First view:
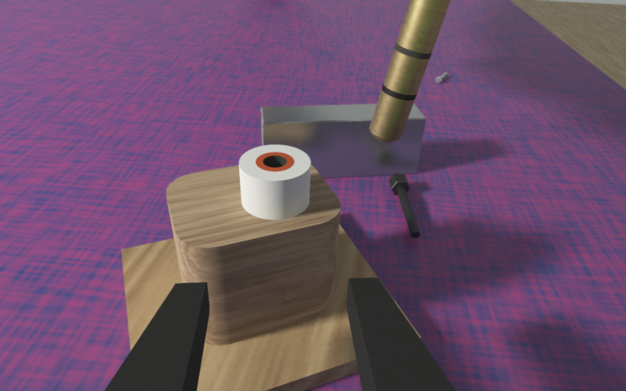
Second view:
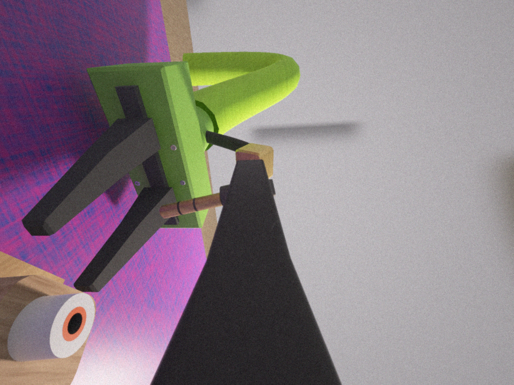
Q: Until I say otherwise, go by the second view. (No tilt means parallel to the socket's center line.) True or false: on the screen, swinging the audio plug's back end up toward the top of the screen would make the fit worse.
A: True

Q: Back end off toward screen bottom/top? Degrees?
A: Toward screen top, 7°

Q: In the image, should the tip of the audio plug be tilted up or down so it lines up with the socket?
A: up

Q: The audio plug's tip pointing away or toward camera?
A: away

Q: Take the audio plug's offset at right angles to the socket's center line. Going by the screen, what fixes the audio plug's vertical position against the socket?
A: Bring it lower

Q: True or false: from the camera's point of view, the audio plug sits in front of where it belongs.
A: False

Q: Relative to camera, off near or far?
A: Far
